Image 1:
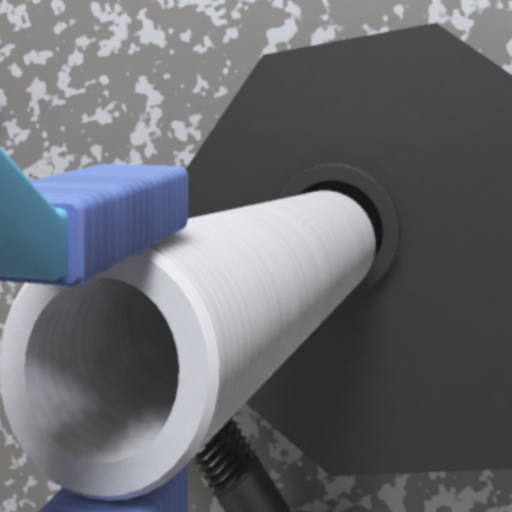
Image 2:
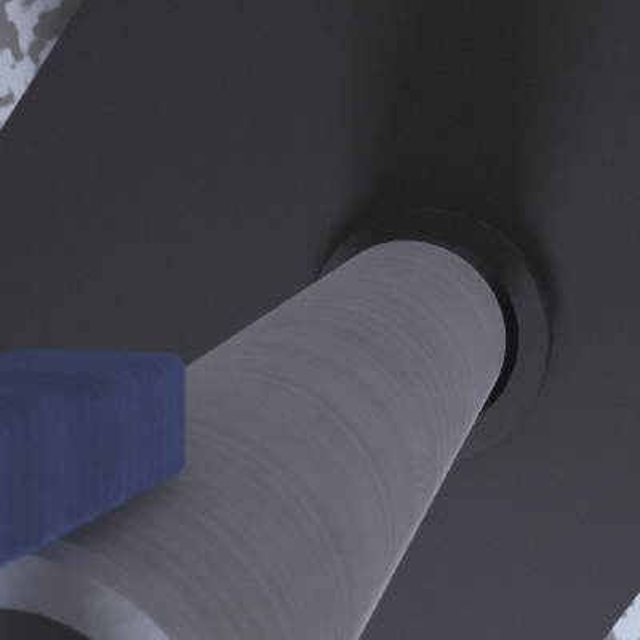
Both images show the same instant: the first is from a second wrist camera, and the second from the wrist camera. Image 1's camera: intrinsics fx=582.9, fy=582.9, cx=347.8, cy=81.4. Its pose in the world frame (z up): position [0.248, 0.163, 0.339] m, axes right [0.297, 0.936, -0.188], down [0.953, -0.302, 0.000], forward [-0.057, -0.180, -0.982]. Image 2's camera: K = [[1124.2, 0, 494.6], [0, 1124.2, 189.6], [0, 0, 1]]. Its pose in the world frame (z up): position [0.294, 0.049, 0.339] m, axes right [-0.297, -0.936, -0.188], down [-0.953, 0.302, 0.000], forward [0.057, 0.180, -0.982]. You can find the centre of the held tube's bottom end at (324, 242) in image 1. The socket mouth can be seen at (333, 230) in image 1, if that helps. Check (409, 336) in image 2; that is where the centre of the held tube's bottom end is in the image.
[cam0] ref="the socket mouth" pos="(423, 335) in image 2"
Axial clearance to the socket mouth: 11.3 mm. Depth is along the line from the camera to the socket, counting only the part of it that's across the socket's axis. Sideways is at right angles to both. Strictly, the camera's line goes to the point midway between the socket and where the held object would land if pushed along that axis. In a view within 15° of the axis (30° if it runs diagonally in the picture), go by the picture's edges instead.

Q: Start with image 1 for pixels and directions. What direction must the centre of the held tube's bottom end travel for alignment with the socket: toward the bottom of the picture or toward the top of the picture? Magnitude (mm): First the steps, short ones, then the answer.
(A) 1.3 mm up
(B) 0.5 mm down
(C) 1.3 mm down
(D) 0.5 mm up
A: Leading end at (324, 242), socket at (333, 230)
Gap along the axis ≈ 11.3 mm
Pushed straight in, it lands at (332, 234)
Its miss has a component of 3.7 px toward the bottom of the picture
Scale that way ≈ 2.85 px/mm
Offset = 3.7 / 2.85 = 1.3 mm
=> A
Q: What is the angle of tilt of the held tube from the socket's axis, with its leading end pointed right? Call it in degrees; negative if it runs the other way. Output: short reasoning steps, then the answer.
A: Leading end at (324, 242)
50 mm back along its center line: (273, 271)
If it were straight, that would be at (278, 297)
The difference has a component of 5.9 px left
At about 3.87 px/mm, that's 5.9 / 3.87 = 1.5 mm
Its back end leans asin(1.5 / 50) = 2° that way, so its leading end points right
=> 2
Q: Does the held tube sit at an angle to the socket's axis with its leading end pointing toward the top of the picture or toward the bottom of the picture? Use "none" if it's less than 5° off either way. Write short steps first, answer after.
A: Leading end at (324, 242)
50 mm back along its center line: (273, 271)
If it were straight, that would be at (278, 297)
The difference has a component of 25.3 px toward the top of the picture
At about 4.03 px/mm, that's 25.3 / 4.03 = 6.3 mm
Its back end leans asin(6.3 / 50) = 7° that way, so its leading end points toward the bottom of the picture
=> down
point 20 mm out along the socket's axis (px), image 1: (319, 246)
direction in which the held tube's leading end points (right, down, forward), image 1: [0.22, 0.13, 0.97]
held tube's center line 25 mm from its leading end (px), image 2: (371, 378)
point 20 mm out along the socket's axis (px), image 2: (393, 351)
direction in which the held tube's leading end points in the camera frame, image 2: [0.16, -0.13, 0.98]
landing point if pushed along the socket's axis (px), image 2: (425, 328)
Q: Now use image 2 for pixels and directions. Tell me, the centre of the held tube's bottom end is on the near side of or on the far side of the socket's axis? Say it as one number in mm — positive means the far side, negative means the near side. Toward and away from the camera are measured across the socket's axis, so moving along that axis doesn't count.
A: -0.9
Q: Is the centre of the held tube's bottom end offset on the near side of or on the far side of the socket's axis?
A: near side
